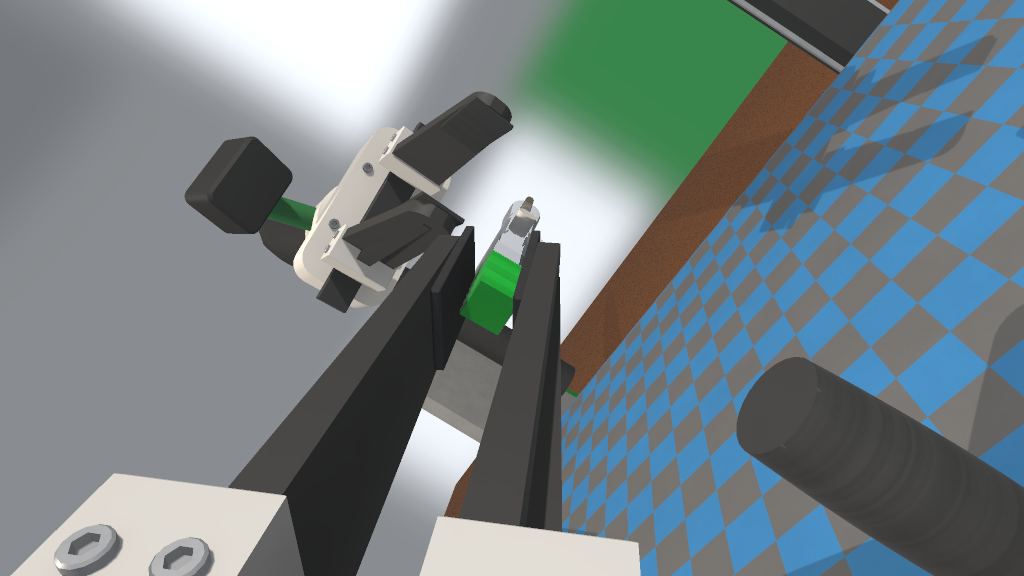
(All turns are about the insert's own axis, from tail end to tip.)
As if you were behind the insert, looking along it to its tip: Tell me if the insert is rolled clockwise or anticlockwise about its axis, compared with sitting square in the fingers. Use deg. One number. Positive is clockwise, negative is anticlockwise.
29

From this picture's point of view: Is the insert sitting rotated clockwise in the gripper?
Yes
